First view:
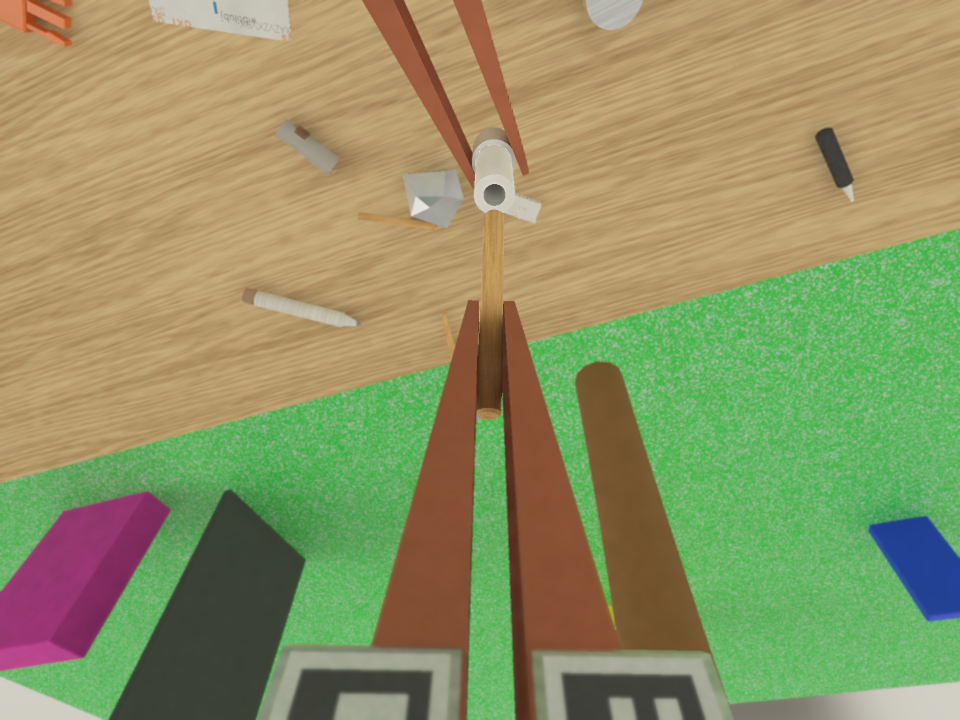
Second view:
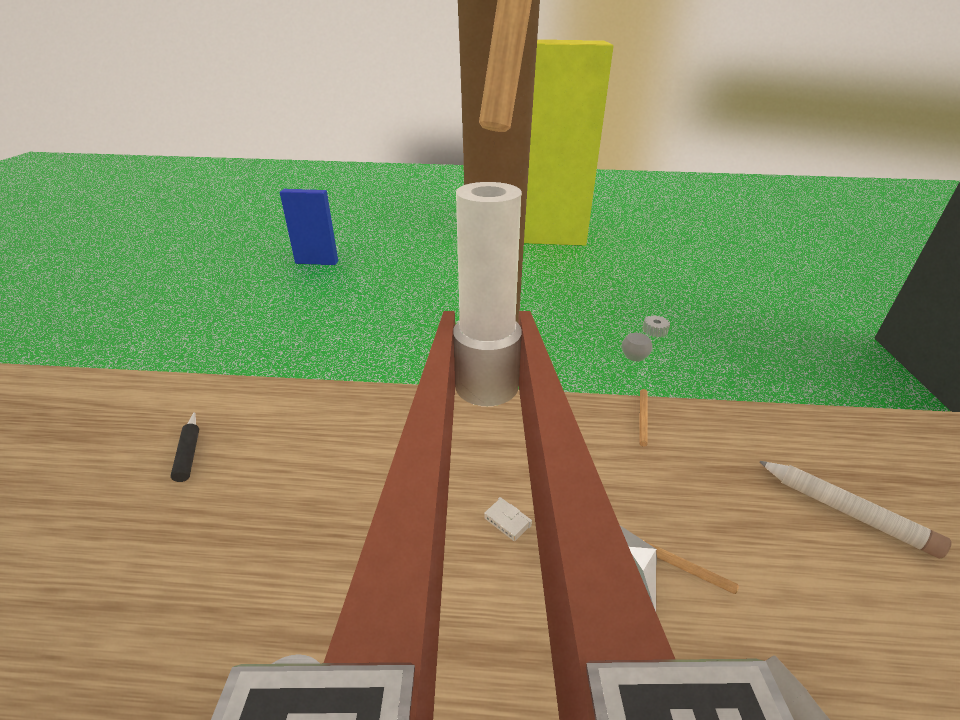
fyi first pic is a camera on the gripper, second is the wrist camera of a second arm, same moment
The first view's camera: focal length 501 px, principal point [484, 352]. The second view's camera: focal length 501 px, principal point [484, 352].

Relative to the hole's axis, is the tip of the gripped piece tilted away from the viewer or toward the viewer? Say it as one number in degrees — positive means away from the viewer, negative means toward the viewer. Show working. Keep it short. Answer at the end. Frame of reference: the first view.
If it were straight, the gripped piece would be seen about 23° from end-on
It's seen about 44° from end-on
Its back end leans 44 - 23 = 21° away from the viewer, so its tip points toward the viewer
Final answer: -21
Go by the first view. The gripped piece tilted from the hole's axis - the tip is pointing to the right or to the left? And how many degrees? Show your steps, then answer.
Tip at [494, 215]
50 mm back along its center line: [489, 369]
If it were straight, that would be at [495, 312]
The difference has a component of 7.7 px to the left
At about 4.57 px/mm, that's 7.7 / 4.57 = 1.7 mm
Its back end leans asin(1.7 / 50) = 2° that way, so its tip points to the right
Final answer: right, 2°
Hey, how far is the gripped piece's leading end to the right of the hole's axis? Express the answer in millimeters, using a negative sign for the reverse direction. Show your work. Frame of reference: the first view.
Tip at [494, 215], hole at [494, 195]
Gap along the axis ≈ 10.6 mm
Pushed straight in, it lands at [494, 201]
Its miss has a component of 0.6 px to the left
Scale that way ≈ 3.34 px/mm
Offset = 0.6 / 3.34 = 0.2 mm
Final answer: -0.2
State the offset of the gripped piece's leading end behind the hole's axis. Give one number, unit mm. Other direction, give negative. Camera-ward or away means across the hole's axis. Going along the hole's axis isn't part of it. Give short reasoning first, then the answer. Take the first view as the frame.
The first view: tip at [494, 215], hole at [494, 195]
The second view: tip at [494, 129], hole at [488, 191]
Let g be the gap along the axis, d the offset away from the first view's camera, and s the offset to the right in the first view
s ≈ -0.2 mm
In the first view it looks 5.5 mm out along the axis: 0.35 g + 0.94 d = 5.5
In the second view it looks 10.6 mm out along the axis: 0.96 g + 0.28 d + 0.1 s = 10.6
Solving: g = 10.5 mm, d = 1.9 mm
Final answer: 1.9
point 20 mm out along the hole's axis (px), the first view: [495, 222]
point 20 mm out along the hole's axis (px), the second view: [489, 69]
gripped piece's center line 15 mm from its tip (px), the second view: [509, 35]
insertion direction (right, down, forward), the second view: [0.00, 0.82, 0.57]
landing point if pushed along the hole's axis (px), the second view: [493, 188]
